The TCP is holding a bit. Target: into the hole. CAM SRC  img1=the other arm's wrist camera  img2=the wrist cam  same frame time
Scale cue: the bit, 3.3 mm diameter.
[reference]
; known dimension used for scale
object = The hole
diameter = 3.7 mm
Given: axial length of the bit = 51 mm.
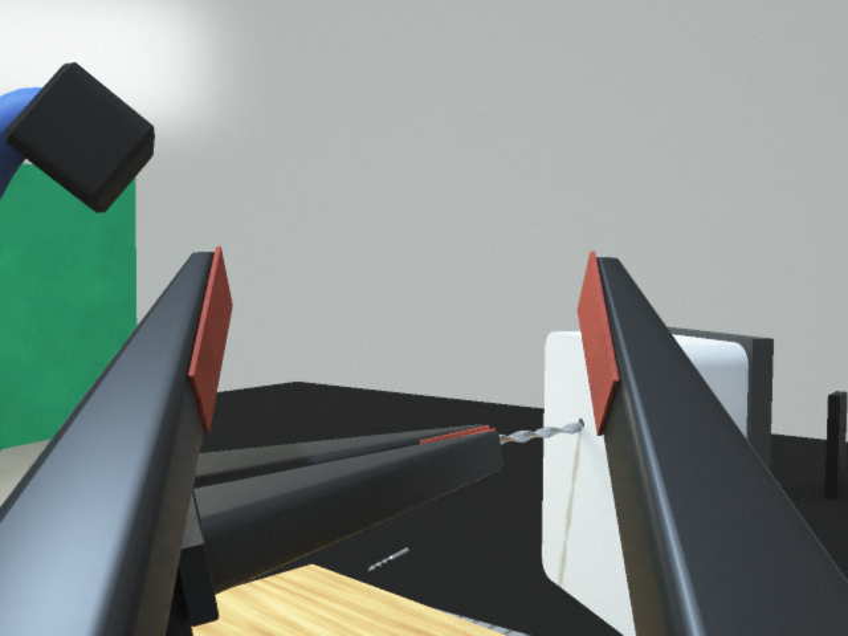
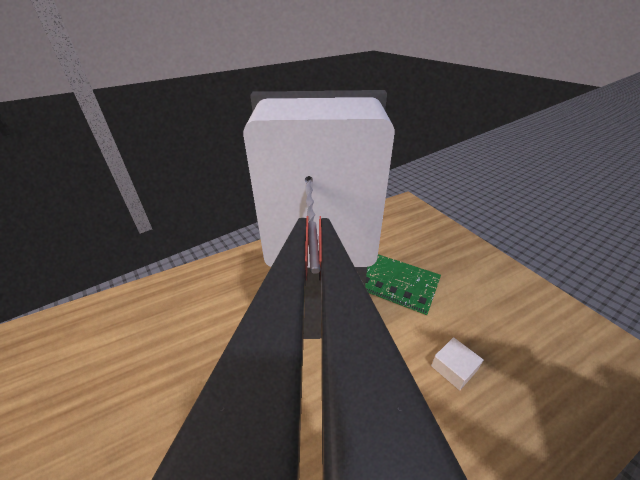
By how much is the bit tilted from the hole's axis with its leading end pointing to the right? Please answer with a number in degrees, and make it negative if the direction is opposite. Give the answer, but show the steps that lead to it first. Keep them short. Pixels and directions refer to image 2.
Leading end at (308, 182)
50 mm back along its center line: (315, 268)
If it were straight, that would be at (304, 259)
The difference has a component of 11.2 px to the right
At about 3.19 px/mm, that's 11.2 / 3.19 = 3.5 mm
Its rear end leans asin(3.5 / 50) = 4° that way, so its leading end points to the left
So: -4
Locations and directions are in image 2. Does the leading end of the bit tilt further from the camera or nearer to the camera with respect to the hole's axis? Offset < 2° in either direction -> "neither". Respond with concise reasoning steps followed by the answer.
If it were straight, the bit would be seen about 28° from end-on
It's seen about 33° from end-on
Its rear end leans 33 - 28 = 5° further from the camera, so its leading end points nearer to the camera
So: nearer
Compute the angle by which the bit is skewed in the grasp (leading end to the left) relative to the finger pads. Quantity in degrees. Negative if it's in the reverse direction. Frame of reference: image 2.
3
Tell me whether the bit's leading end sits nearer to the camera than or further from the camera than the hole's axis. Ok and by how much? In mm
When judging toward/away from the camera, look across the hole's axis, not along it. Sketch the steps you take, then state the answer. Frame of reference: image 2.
Image 2: leading end at (308, 182), hole at (308, 180)
Image 1: leading end at (580, 427), hole at (581, 424)
Let g be the gap along the axis, d the offset away from image 2's camera, and s the offset to the right in image 2
s ≈ 0.0 mm
In image 2 it looks 0.9 mm out along the axis: 0.47 g + 0.88 d = 0.9
In image 1 it looks 0.3 mm out along the axis: 0.89 g + 0.12 d - 0.44 s = 0.3
Solving: g = 0.2 mm, d = 0.9 mm
So: 0.9 mm further
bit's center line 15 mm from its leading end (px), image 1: (534, 434)
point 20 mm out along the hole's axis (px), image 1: (517, 427)
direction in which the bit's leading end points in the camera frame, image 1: [0.93, -0.10, 0.35]
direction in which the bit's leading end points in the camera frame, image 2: [-0.07, -0.68, 0.73]
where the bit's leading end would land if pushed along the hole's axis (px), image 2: (308, 181)
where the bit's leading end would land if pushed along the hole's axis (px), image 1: (580, 427)
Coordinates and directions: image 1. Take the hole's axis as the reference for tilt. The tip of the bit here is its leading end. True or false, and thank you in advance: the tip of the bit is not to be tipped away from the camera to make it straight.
True
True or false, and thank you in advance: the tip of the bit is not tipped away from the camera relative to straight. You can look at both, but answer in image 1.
False
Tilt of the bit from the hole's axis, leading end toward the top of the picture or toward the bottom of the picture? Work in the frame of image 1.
up
